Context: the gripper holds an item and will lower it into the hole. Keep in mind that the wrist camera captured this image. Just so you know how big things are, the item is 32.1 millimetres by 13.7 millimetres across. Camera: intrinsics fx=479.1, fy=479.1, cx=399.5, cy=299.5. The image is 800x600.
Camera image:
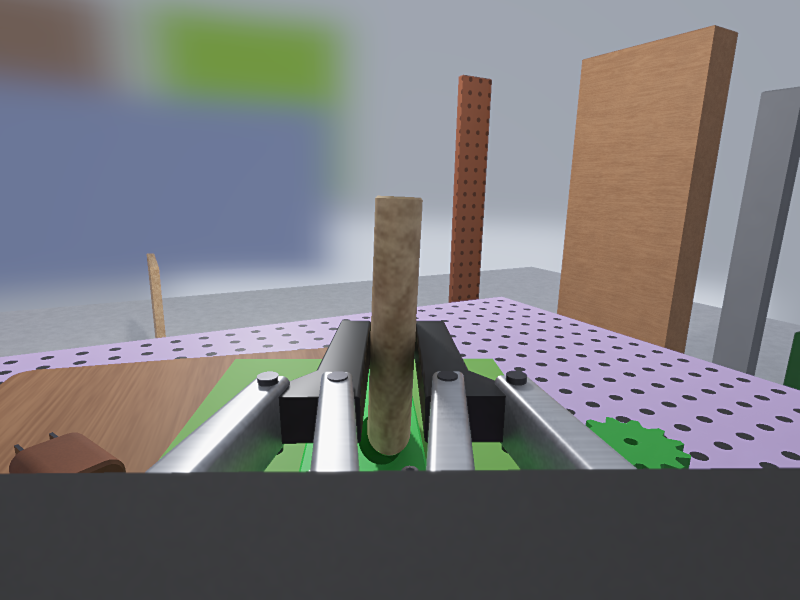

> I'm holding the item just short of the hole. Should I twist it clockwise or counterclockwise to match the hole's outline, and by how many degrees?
Counterclockwise, 3 degrees.

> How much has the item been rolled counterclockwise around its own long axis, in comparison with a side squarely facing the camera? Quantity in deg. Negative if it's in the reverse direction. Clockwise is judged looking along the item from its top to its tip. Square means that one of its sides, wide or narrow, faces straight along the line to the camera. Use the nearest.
1

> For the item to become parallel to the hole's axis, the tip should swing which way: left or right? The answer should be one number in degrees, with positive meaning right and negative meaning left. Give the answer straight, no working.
1

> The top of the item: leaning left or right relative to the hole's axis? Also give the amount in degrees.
Right, 1°

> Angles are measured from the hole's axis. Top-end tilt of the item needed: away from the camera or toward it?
The top end needs tilting 2° toward the camera.

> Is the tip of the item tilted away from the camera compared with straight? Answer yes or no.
no

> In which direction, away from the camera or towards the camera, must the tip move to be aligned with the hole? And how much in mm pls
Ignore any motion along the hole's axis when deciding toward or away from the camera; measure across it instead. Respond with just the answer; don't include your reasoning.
Away, 1 mm

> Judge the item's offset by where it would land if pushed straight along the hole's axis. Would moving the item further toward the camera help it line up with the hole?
No
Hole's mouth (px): (380, 435)
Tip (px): (388, 430)
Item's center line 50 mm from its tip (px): (395, 276)
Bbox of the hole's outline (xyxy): [358, 412, 403, 464]
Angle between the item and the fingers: 93°
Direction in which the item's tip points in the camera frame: [-0.04, 0.98, 0.21]
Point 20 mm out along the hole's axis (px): (381, 378)
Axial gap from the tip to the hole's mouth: 3 mm
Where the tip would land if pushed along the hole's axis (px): (388, 437)
